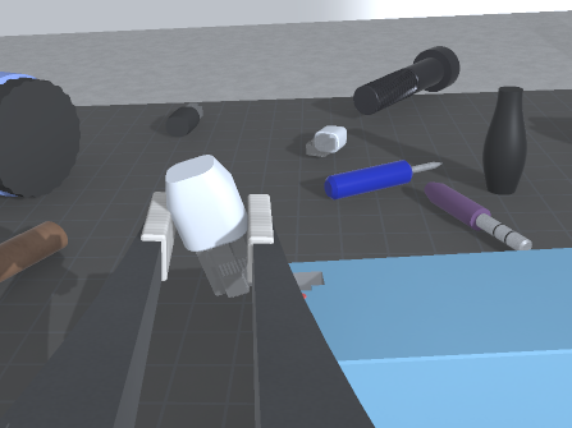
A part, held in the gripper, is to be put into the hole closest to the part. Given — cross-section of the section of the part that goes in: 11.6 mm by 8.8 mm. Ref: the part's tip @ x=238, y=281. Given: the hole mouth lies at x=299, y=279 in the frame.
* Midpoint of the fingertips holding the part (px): x=211, y=213
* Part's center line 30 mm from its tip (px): x=194, y=179
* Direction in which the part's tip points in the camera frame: [0.32, 0.80, 0.50]
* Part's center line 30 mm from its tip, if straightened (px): x=230, y=165
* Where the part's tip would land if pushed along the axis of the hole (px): x=239, y=288
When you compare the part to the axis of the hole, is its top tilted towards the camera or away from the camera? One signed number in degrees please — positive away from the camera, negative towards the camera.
-7
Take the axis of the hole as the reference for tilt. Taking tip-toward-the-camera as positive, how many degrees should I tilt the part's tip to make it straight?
7 degrees
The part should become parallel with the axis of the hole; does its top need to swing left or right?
Right
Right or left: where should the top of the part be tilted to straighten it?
right
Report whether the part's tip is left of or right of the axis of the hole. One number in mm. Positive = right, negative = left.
-14.8
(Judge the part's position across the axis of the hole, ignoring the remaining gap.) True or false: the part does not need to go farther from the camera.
False
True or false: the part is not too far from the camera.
True
